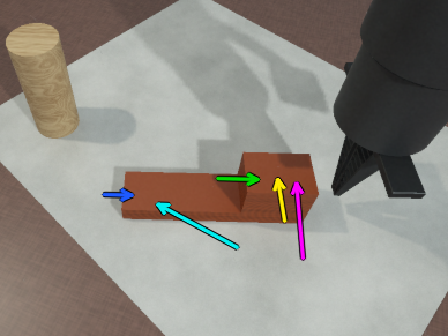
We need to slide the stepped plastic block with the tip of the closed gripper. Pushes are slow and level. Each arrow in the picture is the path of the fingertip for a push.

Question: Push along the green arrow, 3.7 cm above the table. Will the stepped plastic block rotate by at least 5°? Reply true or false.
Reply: false
